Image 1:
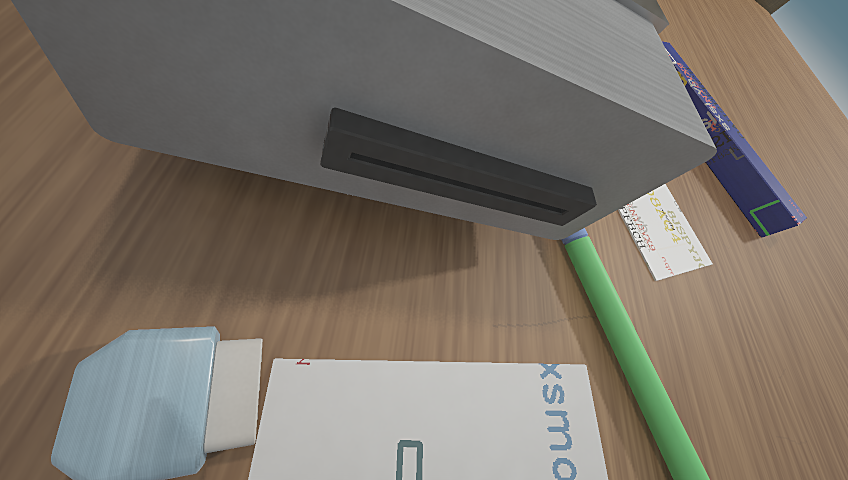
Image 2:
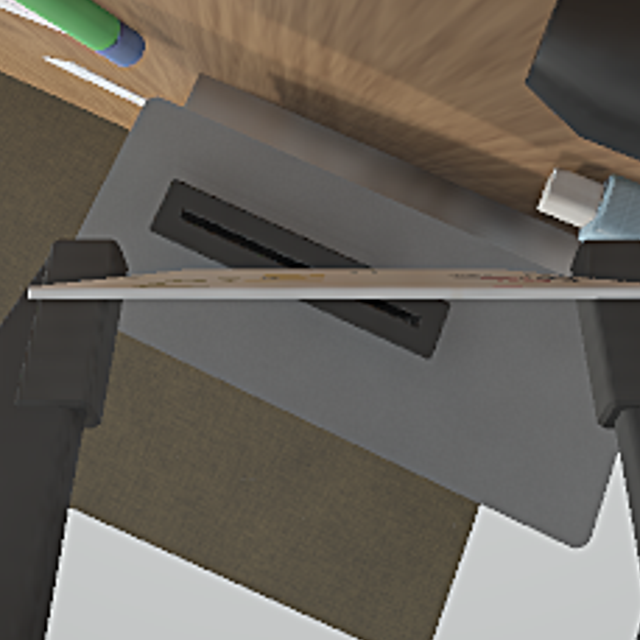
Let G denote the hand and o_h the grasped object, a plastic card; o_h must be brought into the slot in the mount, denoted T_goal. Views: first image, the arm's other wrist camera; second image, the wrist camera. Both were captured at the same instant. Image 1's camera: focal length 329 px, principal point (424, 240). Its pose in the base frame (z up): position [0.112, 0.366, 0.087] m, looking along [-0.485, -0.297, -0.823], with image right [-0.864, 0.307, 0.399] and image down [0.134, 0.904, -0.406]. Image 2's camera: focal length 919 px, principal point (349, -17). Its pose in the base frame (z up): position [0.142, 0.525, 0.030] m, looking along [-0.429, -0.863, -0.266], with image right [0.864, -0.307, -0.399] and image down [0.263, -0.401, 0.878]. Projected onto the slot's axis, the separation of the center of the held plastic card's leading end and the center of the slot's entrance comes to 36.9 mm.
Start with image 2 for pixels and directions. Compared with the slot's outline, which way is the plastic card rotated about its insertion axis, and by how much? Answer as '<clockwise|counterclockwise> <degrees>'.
counterclockwise 23
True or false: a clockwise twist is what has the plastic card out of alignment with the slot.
False
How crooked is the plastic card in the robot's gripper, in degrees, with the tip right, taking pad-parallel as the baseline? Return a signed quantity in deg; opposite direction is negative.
-1
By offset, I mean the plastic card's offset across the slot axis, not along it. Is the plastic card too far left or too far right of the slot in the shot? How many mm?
Right, 10.0 mm
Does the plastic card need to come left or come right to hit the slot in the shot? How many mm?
Left, 10.0 mm
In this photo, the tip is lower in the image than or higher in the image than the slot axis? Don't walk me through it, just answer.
Lower
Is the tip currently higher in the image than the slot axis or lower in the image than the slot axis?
Lower
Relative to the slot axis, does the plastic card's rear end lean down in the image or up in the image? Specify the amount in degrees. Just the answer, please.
Down, 1 deg
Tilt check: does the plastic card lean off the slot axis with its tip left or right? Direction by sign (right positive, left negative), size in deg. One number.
-1
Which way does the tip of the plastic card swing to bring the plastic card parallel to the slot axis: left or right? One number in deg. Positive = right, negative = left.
+1
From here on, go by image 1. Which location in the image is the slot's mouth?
(471, 188)
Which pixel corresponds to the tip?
(429, 361)
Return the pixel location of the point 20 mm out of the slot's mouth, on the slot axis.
(478, 271)
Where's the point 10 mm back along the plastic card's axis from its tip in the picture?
(428, 427)
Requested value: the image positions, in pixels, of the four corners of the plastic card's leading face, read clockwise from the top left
(281, 358), (578, 364), (575, 364), (283, 359)
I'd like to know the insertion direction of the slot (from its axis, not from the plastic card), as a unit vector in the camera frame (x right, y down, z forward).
[0.00, -0.90, 0.44]
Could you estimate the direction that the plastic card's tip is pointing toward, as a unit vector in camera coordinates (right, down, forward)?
[0.02, -0.89, 0.45]
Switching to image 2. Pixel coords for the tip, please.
(343, 272)
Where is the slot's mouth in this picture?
(298, 266)
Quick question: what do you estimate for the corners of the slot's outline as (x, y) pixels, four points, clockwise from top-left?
(186, 210), (417, 316), (414, 325), (182, 218)
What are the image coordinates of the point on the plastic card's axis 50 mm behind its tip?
(349, 280)
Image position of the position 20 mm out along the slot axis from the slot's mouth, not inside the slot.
(292, 267)
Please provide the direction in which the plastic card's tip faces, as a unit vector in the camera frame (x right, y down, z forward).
[-0.02, 0.28, 0.96]
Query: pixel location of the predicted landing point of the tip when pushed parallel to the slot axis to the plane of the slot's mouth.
(345, 270)
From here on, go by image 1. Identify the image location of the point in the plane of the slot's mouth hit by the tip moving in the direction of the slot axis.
(427, 186)
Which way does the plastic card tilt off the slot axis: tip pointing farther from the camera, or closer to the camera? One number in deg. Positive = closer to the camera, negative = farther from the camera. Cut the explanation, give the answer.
-1
